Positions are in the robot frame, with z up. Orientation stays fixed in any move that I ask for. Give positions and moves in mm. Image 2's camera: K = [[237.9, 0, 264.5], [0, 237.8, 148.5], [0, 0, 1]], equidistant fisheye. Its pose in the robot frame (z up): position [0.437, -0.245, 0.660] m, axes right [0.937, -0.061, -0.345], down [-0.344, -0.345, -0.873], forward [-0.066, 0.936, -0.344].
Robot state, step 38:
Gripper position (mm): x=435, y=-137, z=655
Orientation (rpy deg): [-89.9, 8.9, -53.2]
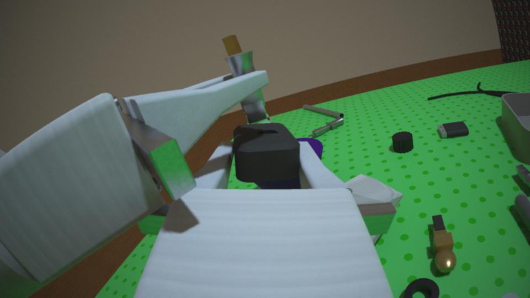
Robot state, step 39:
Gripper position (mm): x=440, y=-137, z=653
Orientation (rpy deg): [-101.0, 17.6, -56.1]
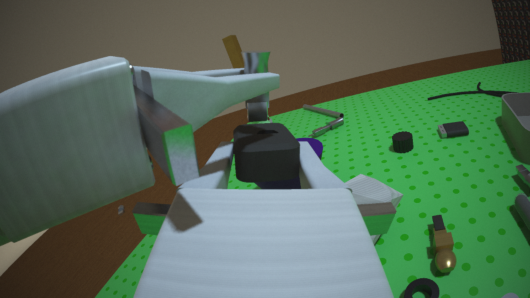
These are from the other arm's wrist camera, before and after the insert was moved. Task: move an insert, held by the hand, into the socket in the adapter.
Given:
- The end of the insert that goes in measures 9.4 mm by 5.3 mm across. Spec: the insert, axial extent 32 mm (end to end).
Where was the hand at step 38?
x=435, y=-137, z=655

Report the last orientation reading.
[-101.0, 17.6, -56.1]

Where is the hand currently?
x=440, y=-137, z=653

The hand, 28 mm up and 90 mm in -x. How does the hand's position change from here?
x=-90, y=0, z=28
